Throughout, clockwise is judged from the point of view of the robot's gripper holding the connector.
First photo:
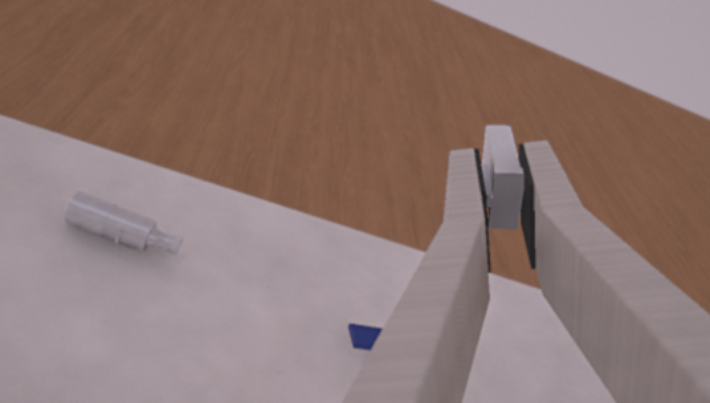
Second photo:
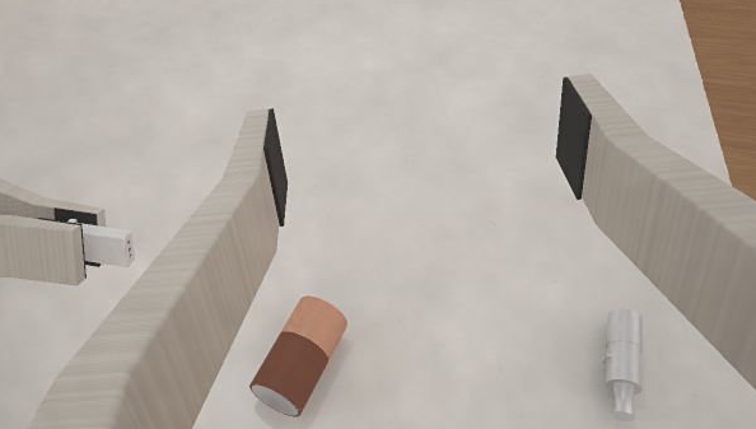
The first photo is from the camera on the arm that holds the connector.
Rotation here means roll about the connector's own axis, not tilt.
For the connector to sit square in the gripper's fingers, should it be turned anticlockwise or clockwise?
Anticlockwise

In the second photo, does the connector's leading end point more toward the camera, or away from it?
Toward

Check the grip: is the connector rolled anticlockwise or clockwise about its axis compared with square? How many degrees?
9 degrees clockwise
